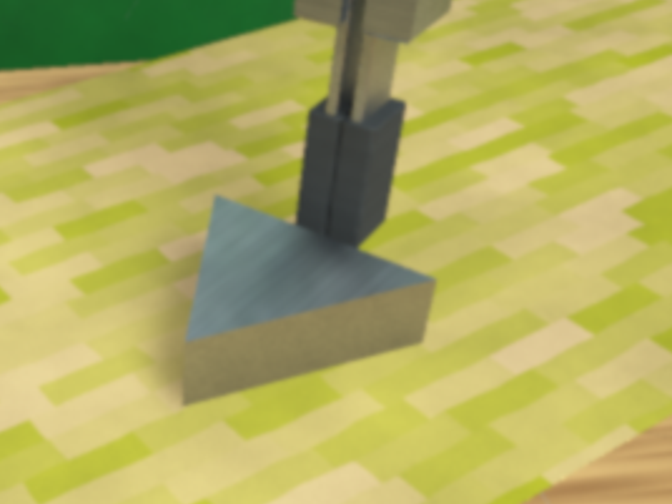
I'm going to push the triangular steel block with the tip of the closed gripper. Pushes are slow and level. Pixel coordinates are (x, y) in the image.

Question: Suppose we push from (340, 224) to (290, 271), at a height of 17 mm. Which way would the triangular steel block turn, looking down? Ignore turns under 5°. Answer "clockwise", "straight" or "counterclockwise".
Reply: straight
